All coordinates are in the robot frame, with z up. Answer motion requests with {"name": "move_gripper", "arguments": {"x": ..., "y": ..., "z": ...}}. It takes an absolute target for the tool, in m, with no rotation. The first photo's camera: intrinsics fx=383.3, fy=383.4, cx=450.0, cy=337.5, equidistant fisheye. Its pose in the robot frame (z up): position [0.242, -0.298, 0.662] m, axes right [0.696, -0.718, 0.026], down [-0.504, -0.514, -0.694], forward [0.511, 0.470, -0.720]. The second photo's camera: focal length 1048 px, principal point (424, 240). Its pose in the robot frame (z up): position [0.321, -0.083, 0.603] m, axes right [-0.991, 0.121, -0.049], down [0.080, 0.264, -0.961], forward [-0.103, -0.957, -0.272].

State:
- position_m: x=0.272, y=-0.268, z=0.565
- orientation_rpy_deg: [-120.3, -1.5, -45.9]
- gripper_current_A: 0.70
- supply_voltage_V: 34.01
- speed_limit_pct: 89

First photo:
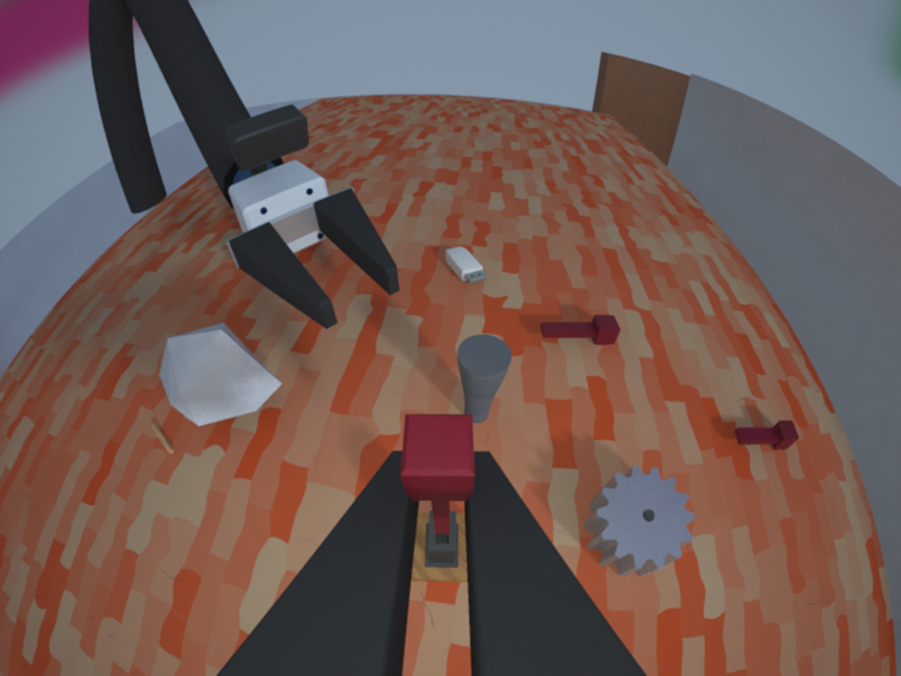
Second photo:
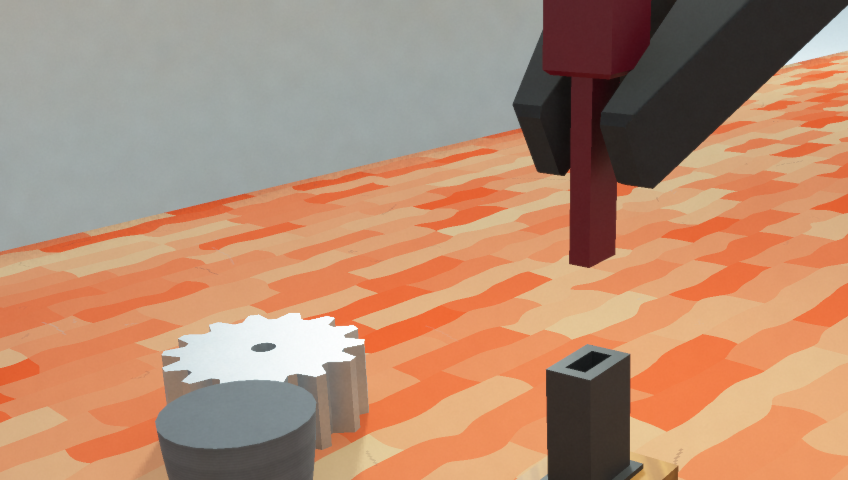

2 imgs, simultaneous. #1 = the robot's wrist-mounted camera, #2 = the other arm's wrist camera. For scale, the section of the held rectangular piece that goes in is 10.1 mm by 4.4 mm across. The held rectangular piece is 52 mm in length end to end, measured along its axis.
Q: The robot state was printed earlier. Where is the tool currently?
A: x=0.272, y=-0.268, z=0.565

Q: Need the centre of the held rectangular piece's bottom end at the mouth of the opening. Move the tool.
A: {"name": "move_gripper", "arguments": {"x": 0.273, "y": -0.267, "z": 0.544}}
